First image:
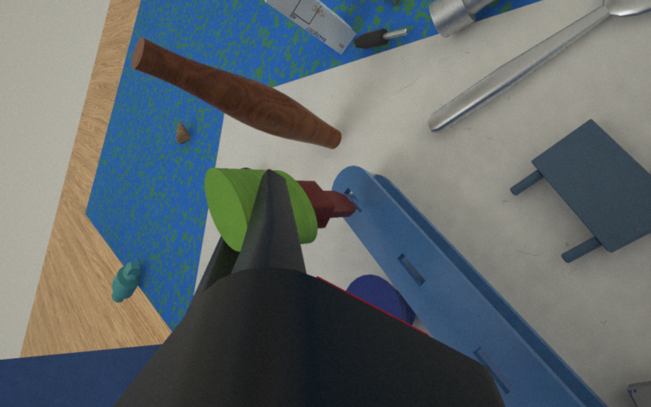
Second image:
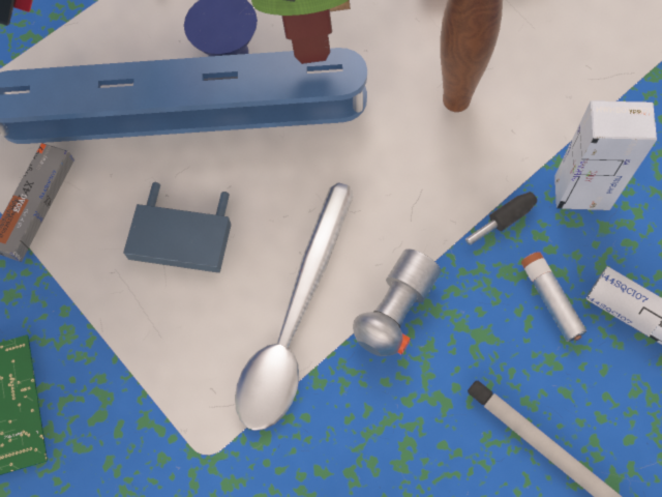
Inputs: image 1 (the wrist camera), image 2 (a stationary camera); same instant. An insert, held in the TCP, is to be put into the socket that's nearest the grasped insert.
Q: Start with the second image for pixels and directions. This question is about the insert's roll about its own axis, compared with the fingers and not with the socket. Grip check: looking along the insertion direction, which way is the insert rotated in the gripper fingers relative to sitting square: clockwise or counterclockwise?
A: Counterclockwise
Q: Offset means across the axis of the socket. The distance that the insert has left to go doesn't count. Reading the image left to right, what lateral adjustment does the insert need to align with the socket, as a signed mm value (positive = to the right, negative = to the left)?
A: +5.3 mm
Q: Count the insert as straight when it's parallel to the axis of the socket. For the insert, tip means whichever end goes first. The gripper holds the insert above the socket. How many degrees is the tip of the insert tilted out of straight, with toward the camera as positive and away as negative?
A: +13°
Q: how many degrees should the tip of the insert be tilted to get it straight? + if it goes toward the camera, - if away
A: -13°
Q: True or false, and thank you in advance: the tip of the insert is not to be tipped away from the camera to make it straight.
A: False
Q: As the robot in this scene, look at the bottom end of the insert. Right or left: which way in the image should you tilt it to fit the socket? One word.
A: left
